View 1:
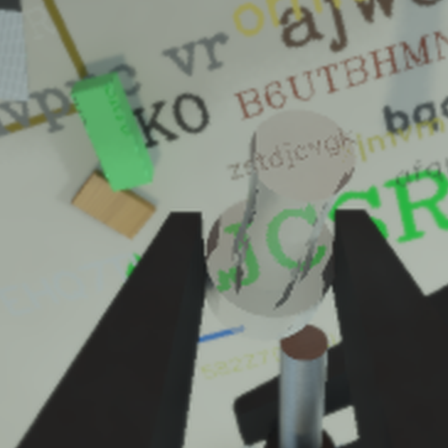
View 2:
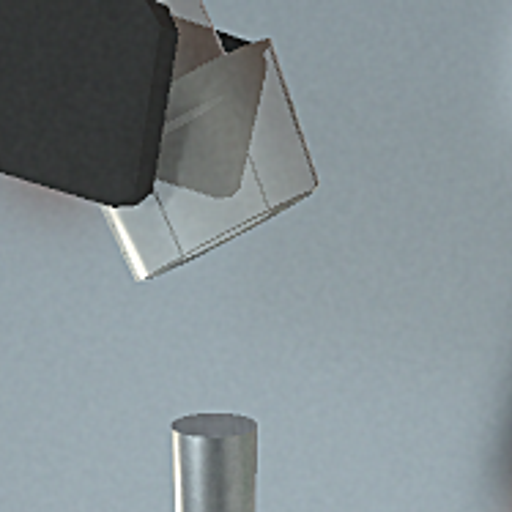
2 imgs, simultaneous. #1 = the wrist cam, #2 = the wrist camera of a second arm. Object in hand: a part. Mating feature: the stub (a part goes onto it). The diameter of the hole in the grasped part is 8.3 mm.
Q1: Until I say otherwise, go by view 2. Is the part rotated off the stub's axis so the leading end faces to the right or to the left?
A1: right
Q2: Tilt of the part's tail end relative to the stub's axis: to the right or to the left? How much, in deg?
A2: left, 25°
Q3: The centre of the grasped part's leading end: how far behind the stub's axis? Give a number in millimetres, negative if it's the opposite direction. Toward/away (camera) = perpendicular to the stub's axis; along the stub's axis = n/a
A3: +6.1
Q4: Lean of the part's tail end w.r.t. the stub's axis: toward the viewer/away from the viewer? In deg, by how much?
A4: away, 1°
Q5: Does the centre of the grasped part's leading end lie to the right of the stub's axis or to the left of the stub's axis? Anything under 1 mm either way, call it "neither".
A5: right
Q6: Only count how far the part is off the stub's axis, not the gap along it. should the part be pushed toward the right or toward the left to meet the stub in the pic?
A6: toward the left
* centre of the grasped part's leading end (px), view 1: x=263, y=282
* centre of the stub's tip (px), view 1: x=304, y=341
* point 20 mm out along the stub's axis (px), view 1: x=307, y=248
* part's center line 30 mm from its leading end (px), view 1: x=295, y=177
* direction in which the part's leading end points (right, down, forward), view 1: [-0.12, 0.40, 0.91]
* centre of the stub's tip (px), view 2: x=214, y=424
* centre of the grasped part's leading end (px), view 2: x=226, y=235
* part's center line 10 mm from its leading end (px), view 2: x=172, y=103
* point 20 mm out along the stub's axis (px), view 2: x=209, y=152
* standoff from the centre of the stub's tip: 14.2 mm
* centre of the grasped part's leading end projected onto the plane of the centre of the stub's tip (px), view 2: x=227, y=406
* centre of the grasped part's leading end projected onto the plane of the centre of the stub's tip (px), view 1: x=264, y=346
